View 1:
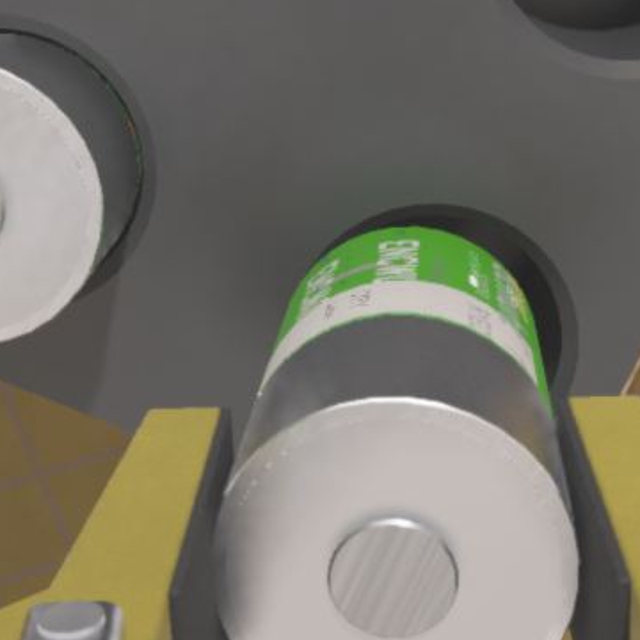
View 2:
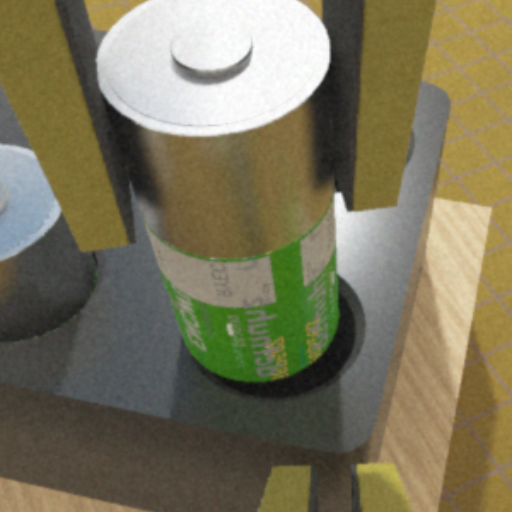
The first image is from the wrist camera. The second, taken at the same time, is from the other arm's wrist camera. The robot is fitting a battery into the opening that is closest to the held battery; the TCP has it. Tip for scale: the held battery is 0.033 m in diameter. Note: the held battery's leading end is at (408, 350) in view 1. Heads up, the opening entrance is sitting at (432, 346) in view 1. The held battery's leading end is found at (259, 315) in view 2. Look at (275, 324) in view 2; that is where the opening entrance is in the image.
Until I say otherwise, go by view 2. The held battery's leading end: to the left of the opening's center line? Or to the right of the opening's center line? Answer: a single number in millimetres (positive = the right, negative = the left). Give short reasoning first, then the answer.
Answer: Tip at (259, 315), opening at (275, 324)
Gap along the axis ≈ 3.0 mm
Pushed straight in, it lands at (260, 324)
Its miss has a component of 14.9 px to the left
Scale that way ≈ 4.72 px/mm
Offset = 14.9 / 4.72 = 3.2 mm
Answer: -3.2

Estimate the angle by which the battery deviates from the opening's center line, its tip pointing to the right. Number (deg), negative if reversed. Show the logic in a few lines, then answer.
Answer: Tip at (259, 315)
50 mm back along its center line: (224, 117)
If it were straight, that would be at (235, 116)
The difference has a component of 11.2 px to the left
At about 6.62 px/mm, that's 11.2 / 6.62 = 1.7 mm
Its back end leans asin(1.7 / 50) = 2° that way, so its tip points to the right
Answer: 2
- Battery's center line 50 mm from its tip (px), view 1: (397, 520)
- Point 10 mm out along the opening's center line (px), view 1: (434, 372)
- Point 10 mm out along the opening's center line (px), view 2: (272, 294)
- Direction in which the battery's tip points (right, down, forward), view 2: [0.02, 0.49, 0.87]
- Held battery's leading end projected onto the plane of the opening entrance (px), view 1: (408, 342)

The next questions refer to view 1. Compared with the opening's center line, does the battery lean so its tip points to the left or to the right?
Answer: Right

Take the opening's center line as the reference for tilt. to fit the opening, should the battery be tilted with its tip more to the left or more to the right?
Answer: left

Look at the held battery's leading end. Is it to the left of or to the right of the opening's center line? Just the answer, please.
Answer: Left

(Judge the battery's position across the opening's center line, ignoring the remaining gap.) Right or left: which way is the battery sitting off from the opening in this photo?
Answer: left
